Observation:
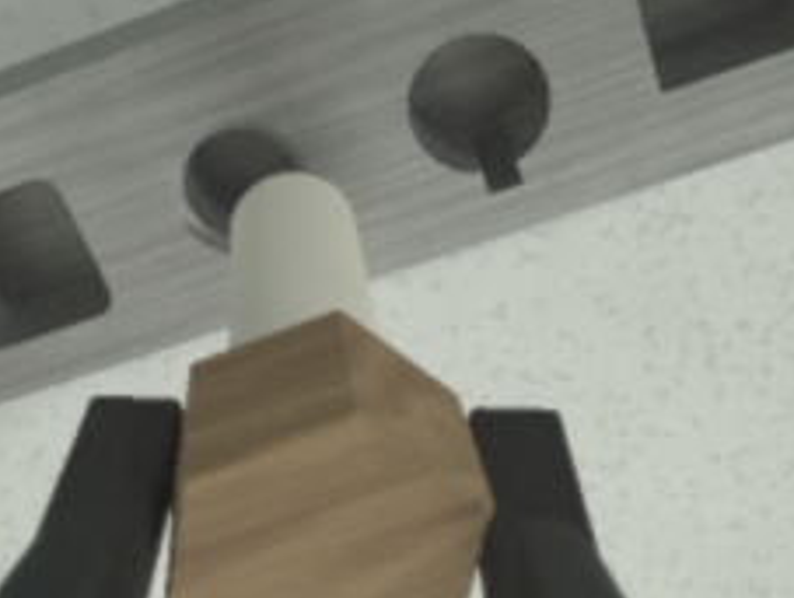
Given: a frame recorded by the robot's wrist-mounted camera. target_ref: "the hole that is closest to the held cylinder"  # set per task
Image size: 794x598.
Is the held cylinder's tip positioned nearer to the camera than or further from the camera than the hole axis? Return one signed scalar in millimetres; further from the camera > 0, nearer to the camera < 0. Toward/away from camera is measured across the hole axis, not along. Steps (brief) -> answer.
Leading end at (293, 232), hole at (240, 188)
Gap along the axis ≈ 13.7 mm
Pushed straight in, it lands at (297, 201)
Its miss has a component of 0.0 px further from the camera
Scale that way ≈ 5.84 px/mm
Offset = 0.0 / 5.84 = 0.0 mm
Answer: 0.0

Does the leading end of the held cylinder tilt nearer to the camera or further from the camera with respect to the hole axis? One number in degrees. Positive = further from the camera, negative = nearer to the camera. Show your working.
Leading end at (293, 232)
50 mm back along its center line: (308, 387)
If it were straight, that would be at (271, 390)
The difference has a component of 9.1 px nearer to the camera
At about 7.53 px/mm, that's 9.1 / 7.53 = 1.2 mm
Its tail end leans asin(1.2 / 50) = 1° that way, so its leading end points further from the camera
Answer: 1

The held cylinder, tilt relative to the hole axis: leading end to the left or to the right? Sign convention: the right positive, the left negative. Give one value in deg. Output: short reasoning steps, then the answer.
Leading end at (293, 232)
50 mm back along its center line: (308, 387)
If it were straight, that would be at (271, 390)
The difference has a component of 35.4 px to the right
At about 8.59 px/mm, that's 35.4 / 8.59 = 4.1 mm
Its tail end leans asin(4.1 / 50) = 5° that way, so its leading end points to the left
Answer: -5

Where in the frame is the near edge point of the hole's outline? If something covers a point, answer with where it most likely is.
(250, 132)

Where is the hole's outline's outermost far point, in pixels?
(230, 242)

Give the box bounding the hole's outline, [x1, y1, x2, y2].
[180, 131, 299, 243]
